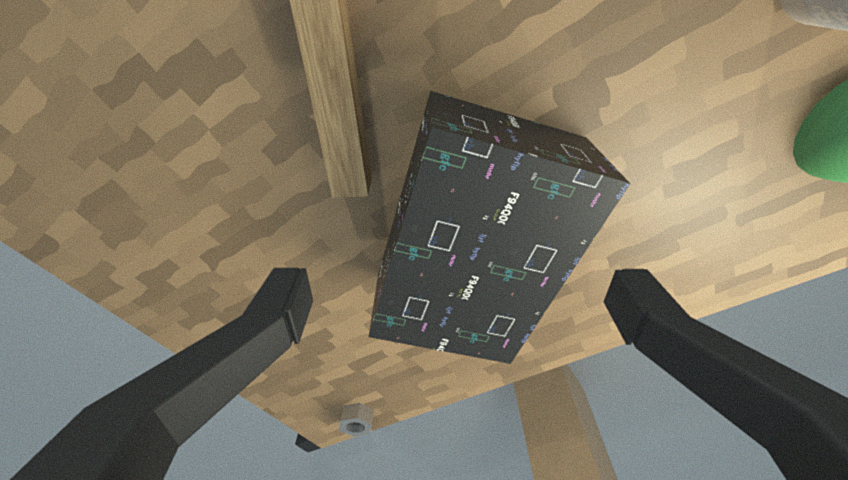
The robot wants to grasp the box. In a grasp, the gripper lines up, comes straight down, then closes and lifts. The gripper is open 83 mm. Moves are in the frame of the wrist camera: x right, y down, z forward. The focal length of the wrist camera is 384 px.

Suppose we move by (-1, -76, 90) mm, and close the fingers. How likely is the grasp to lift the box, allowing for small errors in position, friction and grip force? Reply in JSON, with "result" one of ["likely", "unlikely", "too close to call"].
{"result": "unlikely"}

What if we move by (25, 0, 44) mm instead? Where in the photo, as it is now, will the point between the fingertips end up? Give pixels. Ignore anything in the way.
(513, 271)

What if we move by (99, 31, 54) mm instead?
(685, 343)
